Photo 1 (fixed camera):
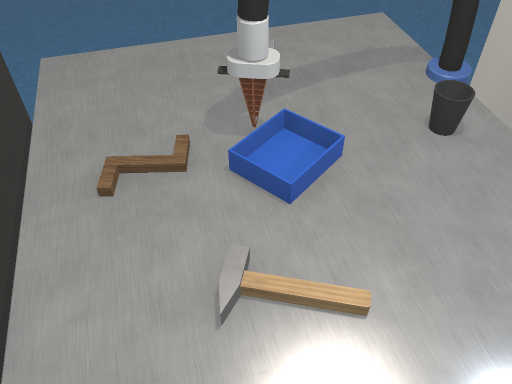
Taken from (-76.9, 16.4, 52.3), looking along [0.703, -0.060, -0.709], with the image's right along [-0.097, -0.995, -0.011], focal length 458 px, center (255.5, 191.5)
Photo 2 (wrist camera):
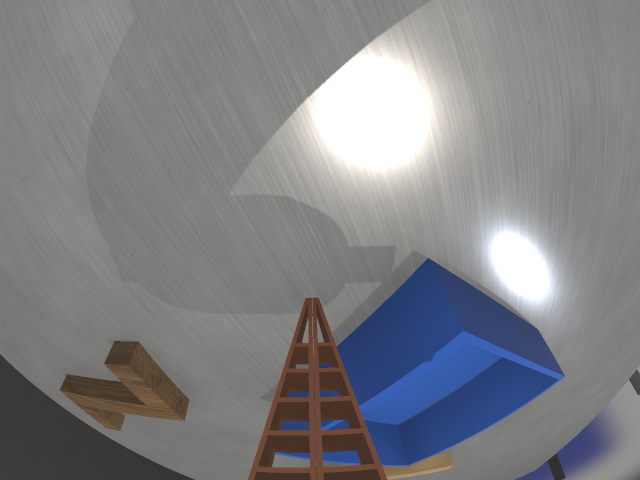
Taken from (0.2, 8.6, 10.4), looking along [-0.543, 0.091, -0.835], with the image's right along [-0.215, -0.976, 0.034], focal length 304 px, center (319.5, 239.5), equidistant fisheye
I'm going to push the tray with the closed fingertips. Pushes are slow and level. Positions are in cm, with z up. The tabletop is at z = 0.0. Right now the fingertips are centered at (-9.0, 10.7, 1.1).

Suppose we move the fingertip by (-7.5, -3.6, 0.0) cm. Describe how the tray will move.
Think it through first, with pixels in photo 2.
The push goes from (312, 304) to (399, 374).
In photo 2, it goes mostly right.
The center of mass is at (416, 390). Projected to the push's height, it's at (414, 386).
The push's line passes through the center of mass.
Pushing right, through the center of mass, slides it with almost no turn.
Answer: It slides along with almost no turn.

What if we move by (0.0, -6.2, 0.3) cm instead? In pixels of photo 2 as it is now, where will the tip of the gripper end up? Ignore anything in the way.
(453, 279)

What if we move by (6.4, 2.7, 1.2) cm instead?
(182, 201)

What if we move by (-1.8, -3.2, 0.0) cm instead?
(387, 318)
